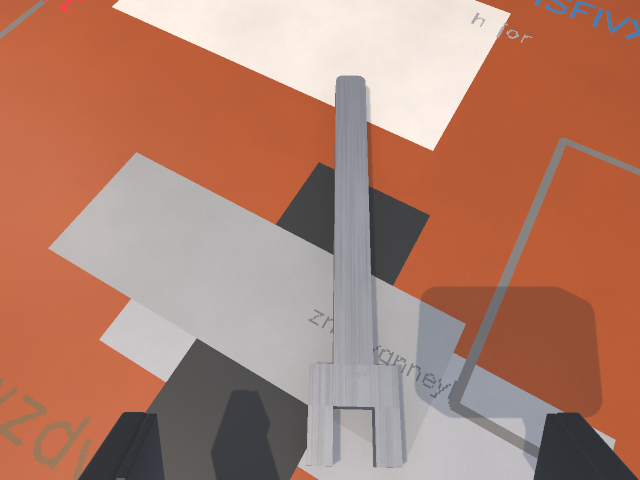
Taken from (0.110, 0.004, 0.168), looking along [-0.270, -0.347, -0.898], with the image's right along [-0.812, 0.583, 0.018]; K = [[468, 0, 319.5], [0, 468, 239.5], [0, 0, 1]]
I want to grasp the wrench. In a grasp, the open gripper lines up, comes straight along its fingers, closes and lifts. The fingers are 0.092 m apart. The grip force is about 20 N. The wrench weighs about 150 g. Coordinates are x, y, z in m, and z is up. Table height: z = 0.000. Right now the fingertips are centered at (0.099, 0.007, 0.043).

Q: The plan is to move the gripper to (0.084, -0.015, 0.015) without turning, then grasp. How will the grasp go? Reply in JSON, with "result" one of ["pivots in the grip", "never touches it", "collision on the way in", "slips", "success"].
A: {"result": "slips"}
